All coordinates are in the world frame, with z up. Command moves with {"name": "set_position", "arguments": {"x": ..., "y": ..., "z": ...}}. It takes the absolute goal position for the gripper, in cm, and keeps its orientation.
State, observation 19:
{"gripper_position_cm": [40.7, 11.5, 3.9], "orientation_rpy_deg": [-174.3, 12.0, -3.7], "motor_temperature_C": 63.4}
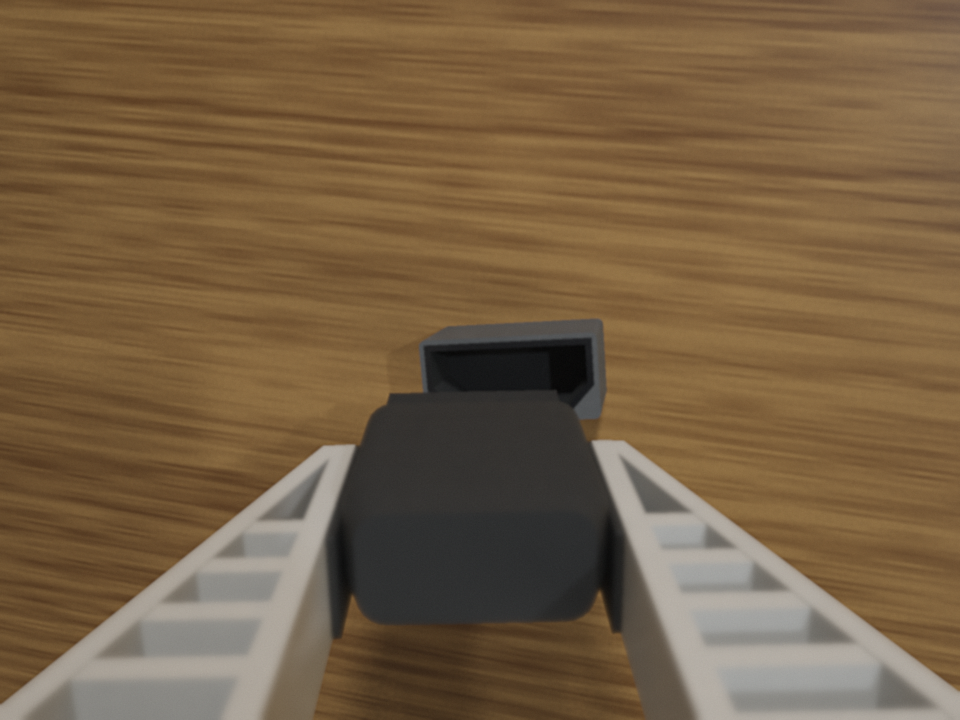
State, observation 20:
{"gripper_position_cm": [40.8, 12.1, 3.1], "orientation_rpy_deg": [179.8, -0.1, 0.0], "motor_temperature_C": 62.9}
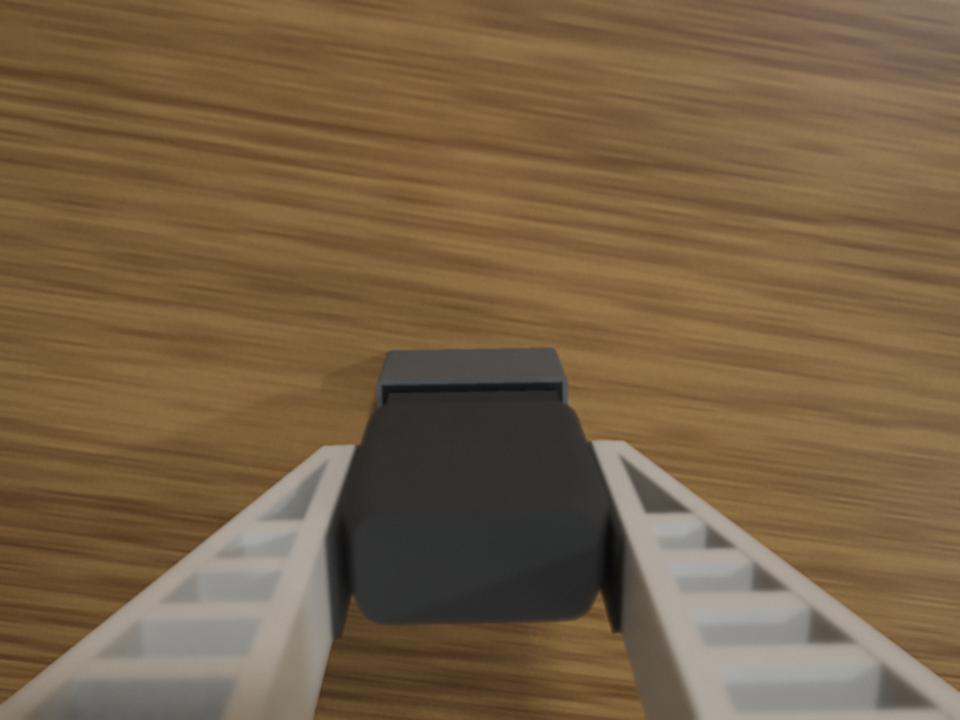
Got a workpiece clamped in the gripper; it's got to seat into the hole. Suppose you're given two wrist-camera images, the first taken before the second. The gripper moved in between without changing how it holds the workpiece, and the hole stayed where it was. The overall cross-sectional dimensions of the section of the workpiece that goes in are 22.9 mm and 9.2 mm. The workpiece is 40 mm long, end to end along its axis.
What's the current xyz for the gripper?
[40.8, 12.1, 3.1]
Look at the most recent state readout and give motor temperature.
62.9 C
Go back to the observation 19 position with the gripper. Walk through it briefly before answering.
Now at [40.8, 12.1, 3.1]
Move by [-0.1, -0.6, 0.8]
x: 40.8 - 0.1 = 40.7
y: 12.1 - 0.6 = 11.5
z: 3.1 + 0.8 = 3.9
Answer: {"name": "set_position", "arguments": {"x": 40.7, "y": 11.5, "z": 3.9}}
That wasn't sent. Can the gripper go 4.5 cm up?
{"name": "set_position", "arguments": {"x": 40.8, "y": 12.1, "z": 7.6}}
